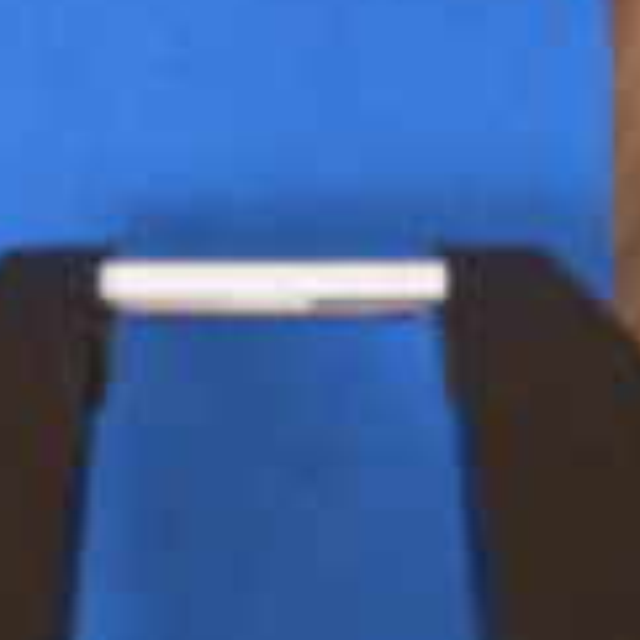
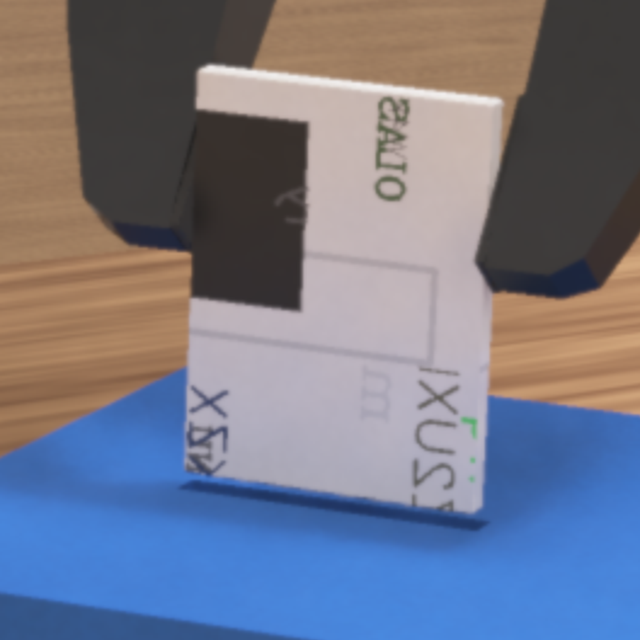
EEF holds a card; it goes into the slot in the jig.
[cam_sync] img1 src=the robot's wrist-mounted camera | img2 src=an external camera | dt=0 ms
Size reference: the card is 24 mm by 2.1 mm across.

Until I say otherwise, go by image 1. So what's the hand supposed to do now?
It's lined up and straight, so guide it straight in.

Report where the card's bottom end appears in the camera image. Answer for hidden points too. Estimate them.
[276, 301]

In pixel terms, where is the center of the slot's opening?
[274, 301]

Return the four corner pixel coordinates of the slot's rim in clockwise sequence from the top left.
[127, 282], [422, 282], [422, 319], [127, 319]

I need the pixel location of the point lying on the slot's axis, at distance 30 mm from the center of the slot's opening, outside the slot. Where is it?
[274, 283]

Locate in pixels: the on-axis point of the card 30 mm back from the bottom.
[274, 282]

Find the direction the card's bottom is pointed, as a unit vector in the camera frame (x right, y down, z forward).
[0.00, 0.10, 0.99]

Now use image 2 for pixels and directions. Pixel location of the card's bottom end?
[331, 490]

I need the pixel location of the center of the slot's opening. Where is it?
[332, 505]

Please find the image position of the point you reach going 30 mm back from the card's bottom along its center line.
[348, 109]

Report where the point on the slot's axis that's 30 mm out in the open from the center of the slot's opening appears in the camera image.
[347, 123]

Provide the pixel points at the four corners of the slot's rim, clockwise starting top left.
[176, 488], [192, 479], [491, 521], [476, 531]

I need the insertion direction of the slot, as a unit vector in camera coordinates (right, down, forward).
[-0.05, 0.97, 0.23]

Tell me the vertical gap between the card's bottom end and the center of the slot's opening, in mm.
1 mm

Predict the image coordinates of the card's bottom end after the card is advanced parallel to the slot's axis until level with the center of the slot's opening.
[331, 504]

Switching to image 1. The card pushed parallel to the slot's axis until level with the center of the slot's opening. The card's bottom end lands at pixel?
[276, 301]
